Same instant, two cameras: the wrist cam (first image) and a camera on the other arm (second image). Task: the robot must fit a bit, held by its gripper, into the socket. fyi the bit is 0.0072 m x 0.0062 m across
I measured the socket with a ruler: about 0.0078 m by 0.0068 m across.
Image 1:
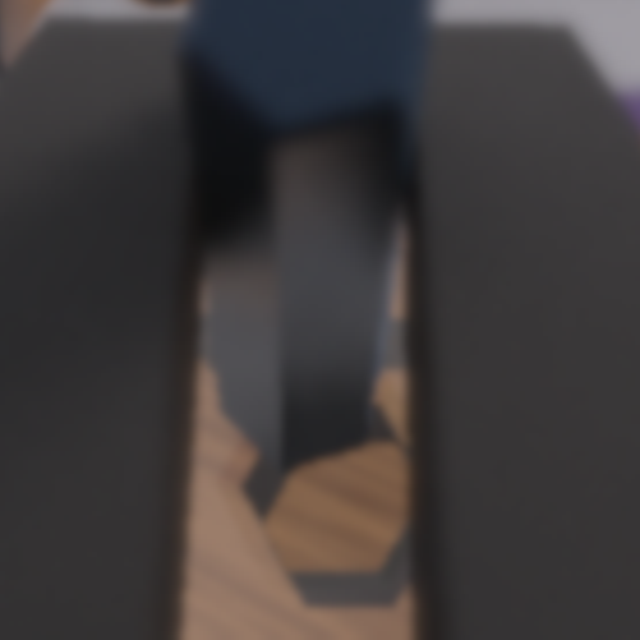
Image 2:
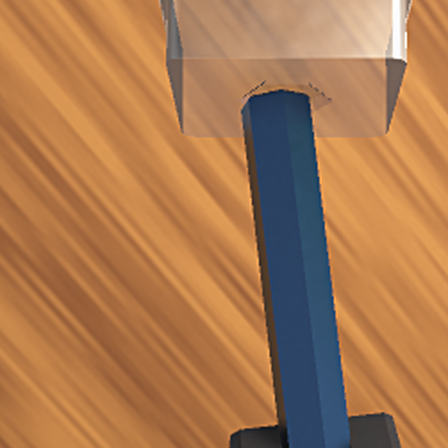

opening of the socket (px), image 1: [330, 481]
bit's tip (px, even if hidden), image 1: [302, 387]
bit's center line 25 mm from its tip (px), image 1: [304, 270]
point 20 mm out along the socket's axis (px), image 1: [273, 360]
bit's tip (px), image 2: [274, 99]
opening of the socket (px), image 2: [285, 101]
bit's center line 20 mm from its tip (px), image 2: [298, 298]
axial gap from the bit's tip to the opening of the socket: 1.2 mm
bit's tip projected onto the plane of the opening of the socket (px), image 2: [274, 87]
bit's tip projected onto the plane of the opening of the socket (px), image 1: [305, 394]
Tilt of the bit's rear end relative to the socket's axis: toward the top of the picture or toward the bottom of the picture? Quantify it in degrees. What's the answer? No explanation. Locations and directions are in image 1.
5° down
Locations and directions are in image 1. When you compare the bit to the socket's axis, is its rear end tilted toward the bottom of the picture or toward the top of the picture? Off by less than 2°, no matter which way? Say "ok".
down
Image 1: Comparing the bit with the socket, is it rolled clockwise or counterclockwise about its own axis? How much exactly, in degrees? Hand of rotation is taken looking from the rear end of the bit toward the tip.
17° counterclockwise
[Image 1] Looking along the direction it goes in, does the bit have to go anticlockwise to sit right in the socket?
No
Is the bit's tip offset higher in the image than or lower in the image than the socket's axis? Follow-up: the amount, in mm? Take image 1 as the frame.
3.5 mm higher
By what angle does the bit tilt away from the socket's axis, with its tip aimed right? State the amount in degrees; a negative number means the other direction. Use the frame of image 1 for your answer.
-7
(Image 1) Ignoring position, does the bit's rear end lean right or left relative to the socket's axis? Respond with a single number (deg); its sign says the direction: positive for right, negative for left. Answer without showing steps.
7
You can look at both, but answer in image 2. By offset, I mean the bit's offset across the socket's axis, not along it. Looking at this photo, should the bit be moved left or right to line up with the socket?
It should be moved right.
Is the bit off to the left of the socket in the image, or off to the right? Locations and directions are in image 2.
It's off to the left.
